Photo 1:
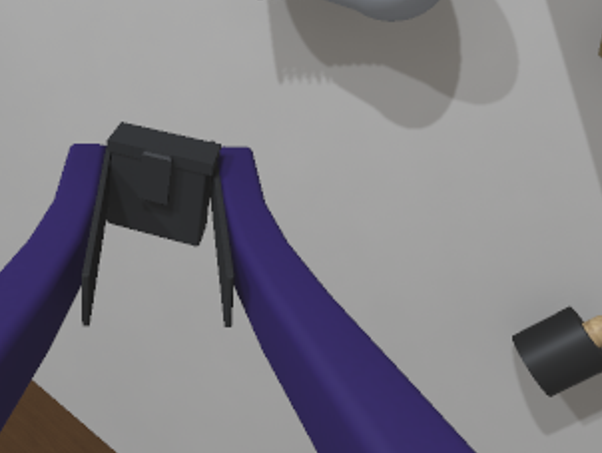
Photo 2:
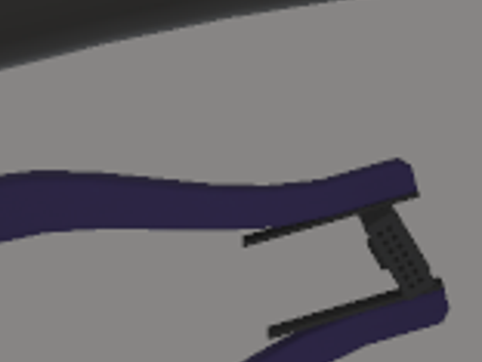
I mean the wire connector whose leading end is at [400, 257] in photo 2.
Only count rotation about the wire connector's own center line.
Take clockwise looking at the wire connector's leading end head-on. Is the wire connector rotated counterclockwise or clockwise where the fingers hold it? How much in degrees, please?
counterclockwise, 16 degrees
